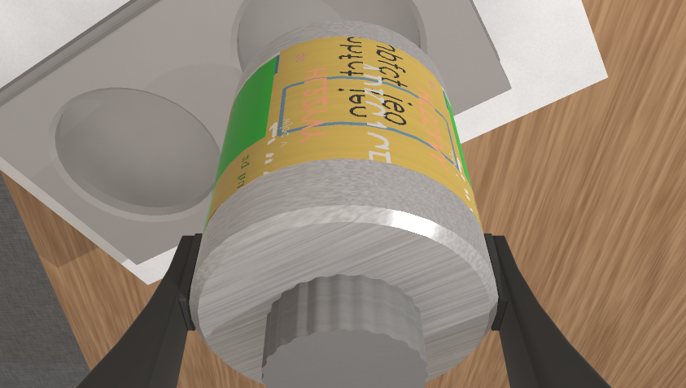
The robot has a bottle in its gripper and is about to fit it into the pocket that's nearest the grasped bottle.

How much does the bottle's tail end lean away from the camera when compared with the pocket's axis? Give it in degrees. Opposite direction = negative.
0
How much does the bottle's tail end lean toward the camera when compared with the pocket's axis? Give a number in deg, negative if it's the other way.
0
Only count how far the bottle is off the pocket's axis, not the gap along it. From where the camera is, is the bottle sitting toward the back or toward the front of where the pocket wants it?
front
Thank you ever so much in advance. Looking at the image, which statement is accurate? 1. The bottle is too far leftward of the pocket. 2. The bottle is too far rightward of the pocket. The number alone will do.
2
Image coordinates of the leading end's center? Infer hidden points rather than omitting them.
[341, 116]
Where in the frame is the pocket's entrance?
[328, 55]
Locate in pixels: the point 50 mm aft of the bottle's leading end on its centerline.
[342, 241]
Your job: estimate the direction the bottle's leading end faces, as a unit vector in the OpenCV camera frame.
[-0.01, -0.67, 0.74]
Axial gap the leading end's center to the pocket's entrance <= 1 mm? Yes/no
No
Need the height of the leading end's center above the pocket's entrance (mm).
39.4 mm
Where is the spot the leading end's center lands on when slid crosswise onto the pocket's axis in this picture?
[327, 121]
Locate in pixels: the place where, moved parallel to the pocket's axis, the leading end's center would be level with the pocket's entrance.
[340, 50]
